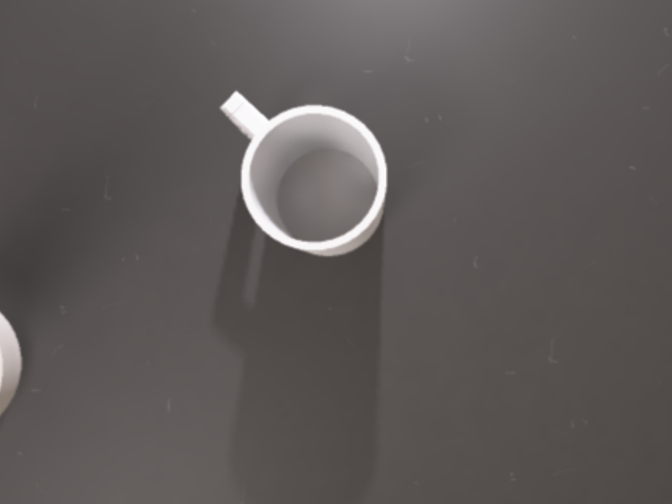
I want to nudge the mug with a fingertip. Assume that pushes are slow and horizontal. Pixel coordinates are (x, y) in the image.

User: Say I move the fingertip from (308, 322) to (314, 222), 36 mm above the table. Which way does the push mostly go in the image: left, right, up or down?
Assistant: up

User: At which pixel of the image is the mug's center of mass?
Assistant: (315, 184)

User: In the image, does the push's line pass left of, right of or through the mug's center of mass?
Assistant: Through it

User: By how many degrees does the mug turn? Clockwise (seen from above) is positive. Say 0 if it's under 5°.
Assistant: 0
